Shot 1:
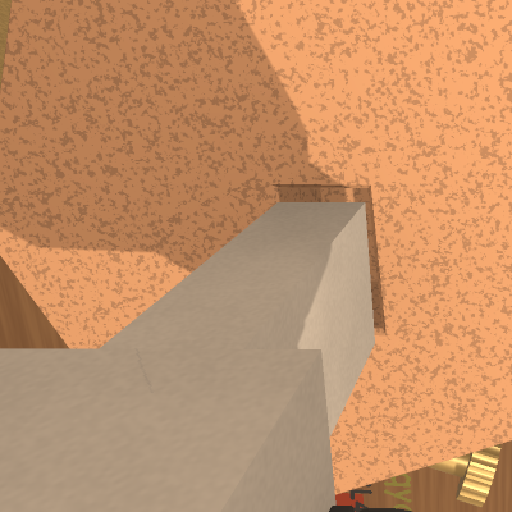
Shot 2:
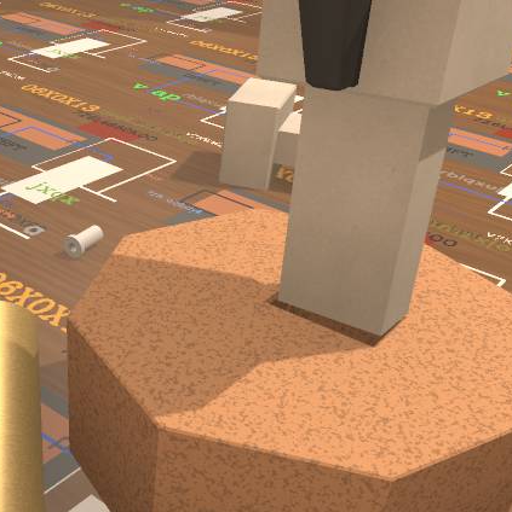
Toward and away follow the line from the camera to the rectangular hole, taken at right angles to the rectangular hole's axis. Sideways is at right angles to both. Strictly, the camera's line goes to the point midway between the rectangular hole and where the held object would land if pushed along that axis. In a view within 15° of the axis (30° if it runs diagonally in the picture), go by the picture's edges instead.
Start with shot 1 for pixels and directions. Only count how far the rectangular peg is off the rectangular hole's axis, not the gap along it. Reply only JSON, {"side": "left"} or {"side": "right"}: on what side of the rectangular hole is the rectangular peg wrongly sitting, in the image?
{"side": "right"}

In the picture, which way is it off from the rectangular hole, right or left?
right

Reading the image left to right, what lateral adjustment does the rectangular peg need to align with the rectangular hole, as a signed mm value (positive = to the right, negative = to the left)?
-1.1 mm

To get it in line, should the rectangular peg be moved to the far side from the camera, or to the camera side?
To the camera side, 1.4 mm.

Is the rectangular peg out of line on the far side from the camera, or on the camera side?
On the far side from the camera, 1.4 mm.

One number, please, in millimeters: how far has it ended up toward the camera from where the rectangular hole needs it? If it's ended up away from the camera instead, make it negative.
-1.4 mm

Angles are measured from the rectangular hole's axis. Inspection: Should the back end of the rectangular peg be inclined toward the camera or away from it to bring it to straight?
The back end should be inclined 5° away from the camera.

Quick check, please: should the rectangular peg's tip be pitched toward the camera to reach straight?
Yes

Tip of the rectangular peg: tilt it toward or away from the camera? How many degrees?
Toward, 5°
